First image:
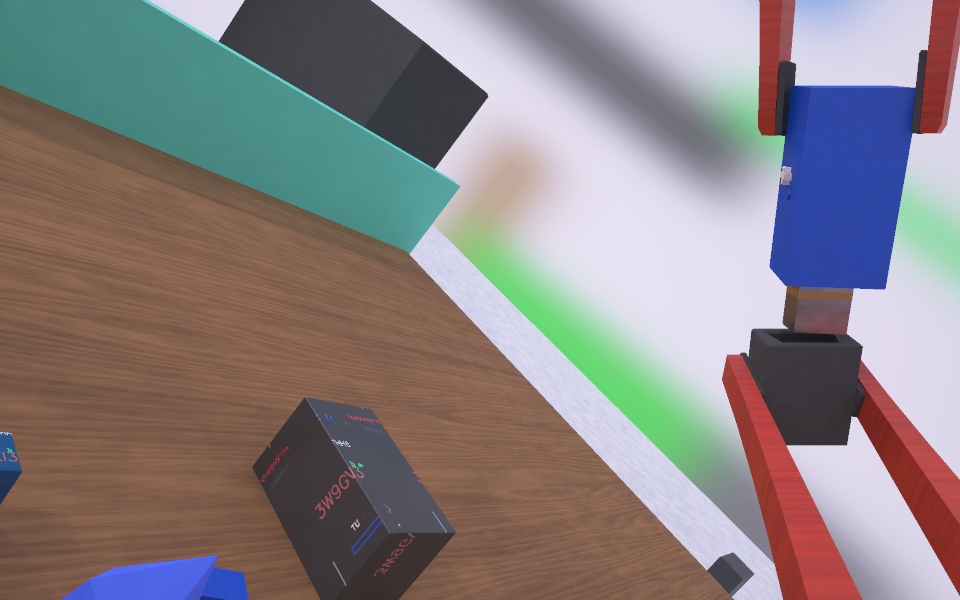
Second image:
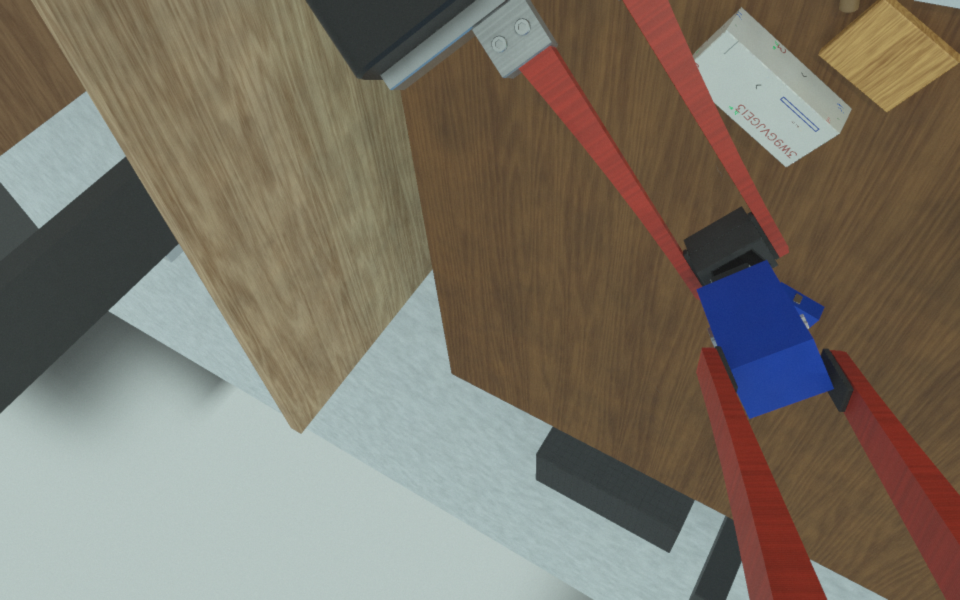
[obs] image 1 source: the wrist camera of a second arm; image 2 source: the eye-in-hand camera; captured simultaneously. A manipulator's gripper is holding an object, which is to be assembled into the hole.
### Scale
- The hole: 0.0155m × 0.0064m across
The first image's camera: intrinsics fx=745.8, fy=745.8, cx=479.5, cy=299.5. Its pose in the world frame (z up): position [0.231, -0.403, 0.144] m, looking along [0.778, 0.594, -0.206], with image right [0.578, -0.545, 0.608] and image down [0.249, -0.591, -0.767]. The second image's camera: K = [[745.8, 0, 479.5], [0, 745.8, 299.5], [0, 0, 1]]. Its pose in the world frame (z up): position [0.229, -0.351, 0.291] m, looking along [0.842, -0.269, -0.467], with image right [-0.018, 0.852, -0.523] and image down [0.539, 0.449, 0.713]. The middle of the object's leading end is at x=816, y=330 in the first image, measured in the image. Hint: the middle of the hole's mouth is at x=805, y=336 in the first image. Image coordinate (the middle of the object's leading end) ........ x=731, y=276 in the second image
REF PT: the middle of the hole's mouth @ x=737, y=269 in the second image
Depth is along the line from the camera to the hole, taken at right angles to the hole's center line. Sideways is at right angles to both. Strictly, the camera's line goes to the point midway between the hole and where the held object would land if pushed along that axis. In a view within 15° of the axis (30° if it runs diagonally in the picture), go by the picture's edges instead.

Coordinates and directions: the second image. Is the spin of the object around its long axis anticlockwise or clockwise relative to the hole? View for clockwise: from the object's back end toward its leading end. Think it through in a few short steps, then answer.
Across its leading end, its midline runs from x=710, y=285 to x=753, y=267
Matched to the hole, that would run from x=711, y=287 to x=751, y=265
So it's rolled about 7° clockwise
Final answer: clockwise
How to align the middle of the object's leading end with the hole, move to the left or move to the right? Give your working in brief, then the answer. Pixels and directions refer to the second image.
Leading end at x=731, y=276, hole at x=737, y=269
Gap along the axis ≈ 1.3 mm
Pushed straight in, it lands at x=730, y=274
Its miss has a component of 8.5 px to the left
Scale that way ≈ 3.69 px/mm
Offset = 8.5 / 3.69 = 2.3 mm
Final answer: right
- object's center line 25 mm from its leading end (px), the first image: x=833, y=217
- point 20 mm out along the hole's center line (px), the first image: x=817, y=247
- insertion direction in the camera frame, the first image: [0.01, 0.95, 0.30]
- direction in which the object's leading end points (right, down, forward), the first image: [0.00, 0.95, 0.31]
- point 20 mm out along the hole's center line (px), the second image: x=754, y=303
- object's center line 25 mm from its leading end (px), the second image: x=752, y=321
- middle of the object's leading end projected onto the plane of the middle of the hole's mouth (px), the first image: x=815, y=335
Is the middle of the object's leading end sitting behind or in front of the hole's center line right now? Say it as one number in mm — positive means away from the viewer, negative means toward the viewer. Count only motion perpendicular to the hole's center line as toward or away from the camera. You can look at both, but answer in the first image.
+1.2
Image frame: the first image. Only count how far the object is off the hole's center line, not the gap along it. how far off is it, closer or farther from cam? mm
farther, 1.2 mm
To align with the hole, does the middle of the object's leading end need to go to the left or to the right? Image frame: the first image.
left
